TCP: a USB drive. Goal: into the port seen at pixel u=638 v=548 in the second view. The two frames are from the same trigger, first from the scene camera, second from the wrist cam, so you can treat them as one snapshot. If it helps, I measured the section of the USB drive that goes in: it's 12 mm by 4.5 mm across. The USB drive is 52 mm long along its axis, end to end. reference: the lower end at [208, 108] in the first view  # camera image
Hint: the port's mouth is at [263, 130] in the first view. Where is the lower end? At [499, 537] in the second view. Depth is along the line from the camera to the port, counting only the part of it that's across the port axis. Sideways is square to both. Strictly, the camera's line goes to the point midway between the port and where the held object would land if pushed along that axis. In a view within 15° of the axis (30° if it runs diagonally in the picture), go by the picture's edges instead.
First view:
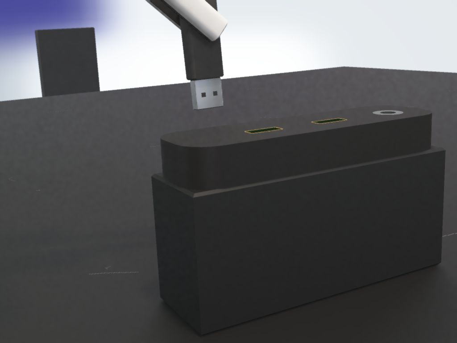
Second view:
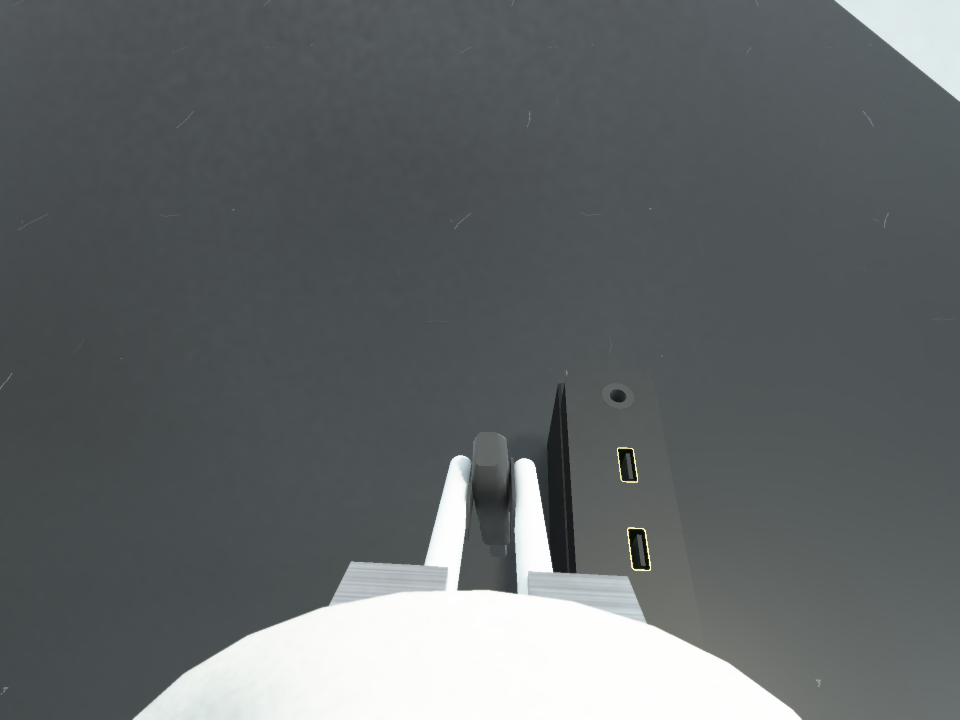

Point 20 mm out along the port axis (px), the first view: [262, 73]
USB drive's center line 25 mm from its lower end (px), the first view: [201, 46]
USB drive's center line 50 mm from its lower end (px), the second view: [488, 453]
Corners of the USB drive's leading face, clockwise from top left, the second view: [492, 517], [507, 518], [506, 557], [491, 556]
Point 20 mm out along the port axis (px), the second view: [654, 520]
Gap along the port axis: 3.6 mm
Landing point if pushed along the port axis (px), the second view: [499, 541]
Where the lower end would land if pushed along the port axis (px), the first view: [208, 116]
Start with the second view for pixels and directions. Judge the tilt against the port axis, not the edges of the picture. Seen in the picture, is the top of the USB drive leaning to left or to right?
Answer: left
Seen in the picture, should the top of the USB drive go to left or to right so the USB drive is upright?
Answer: right
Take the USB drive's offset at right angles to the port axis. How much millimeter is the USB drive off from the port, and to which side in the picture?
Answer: 39.9 mm to the left
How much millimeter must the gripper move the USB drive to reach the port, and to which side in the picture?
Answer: 39.9 mm to the right
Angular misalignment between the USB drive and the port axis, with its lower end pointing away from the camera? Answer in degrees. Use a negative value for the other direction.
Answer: 3
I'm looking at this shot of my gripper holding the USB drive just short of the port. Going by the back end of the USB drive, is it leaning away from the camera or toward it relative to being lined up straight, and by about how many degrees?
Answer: Toward the camera, 3°
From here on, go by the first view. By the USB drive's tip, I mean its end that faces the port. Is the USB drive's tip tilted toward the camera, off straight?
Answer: Yes.
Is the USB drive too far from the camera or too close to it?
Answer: Too far from the camera, by 37.1 mm.
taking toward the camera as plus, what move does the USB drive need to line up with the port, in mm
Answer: +37.1 mm
